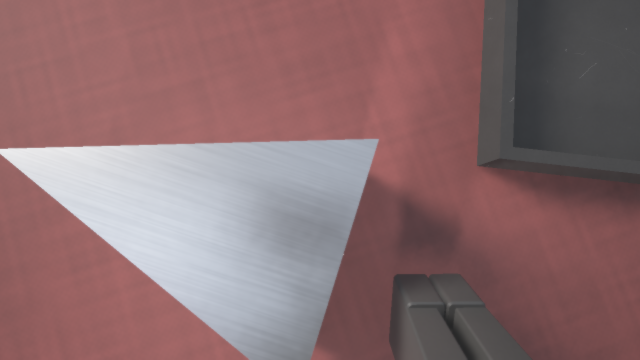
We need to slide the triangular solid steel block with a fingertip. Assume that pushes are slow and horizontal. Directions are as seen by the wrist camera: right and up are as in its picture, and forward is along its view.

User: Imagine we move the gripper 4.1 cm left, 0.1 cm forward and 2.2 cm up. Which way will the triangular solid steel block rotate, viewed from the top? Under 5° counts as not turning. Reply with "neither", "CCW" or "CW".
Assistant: neither
